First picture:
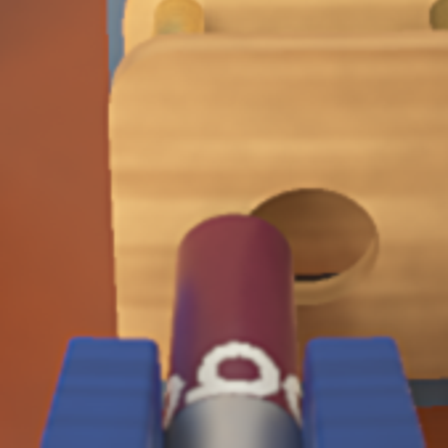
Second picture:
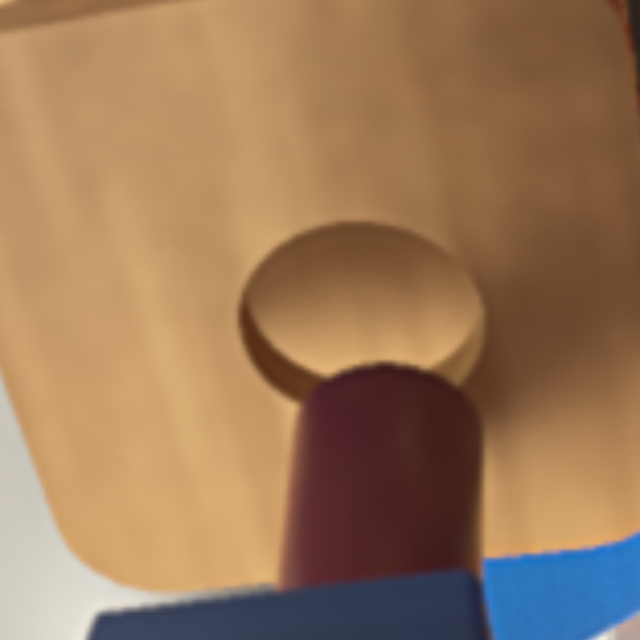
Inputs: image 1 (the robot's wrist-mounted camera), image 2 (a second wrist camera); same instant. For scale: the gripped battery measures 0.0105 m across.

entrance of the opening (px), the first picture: (307, 248)
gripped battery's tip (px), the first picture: (234, 259)
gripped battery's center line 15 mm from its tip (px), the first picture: (233, 362)
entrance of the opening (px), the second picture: (361, 324)
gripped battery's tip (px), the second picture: (388, 433)
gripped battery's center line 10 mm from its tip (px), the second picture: (381, 554)
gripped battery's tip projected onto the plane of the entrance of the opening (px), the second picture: (389, 420)
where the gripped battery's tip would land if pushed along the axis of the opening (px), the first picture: (234, 251)

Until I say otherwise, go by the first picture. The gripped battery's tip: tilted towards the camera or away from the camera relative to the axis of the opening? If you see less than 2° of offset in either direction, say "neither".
neither

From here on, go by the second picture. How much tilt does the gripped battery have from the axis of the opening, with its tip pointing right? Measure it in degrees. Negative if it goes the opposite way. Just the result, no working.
-0.1
